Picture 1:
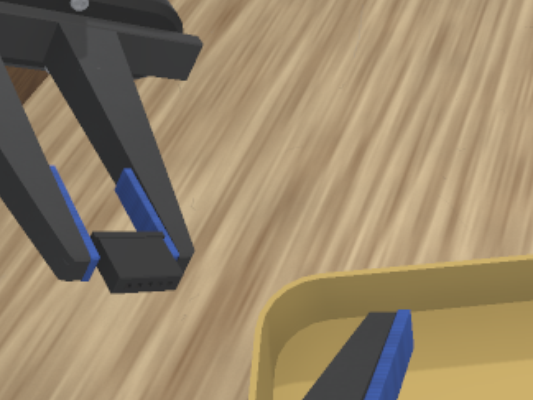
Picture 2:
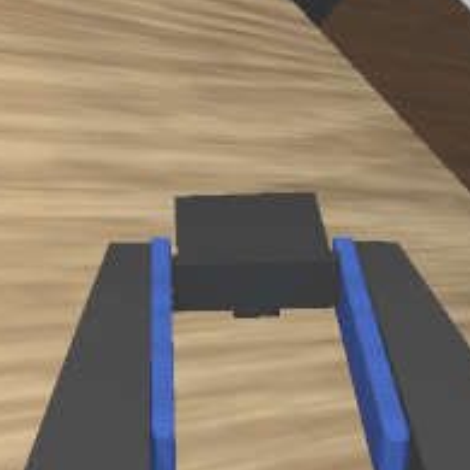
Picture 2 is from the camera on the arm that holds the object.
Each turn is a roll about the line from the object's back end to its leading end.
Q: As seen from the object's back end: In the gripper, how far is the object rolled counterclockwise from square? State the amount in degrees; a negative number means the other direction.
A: 1.5
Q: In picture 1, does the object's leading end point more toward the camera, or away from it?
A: toward
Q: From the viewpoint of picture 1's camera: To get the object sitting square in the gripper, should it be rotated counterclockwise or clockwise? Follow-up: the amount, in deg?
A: 1.5° counterclockwise
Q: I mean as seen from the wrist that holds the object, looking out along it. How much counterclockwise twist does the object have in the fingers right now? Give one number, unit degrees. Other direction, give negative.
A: 1.5
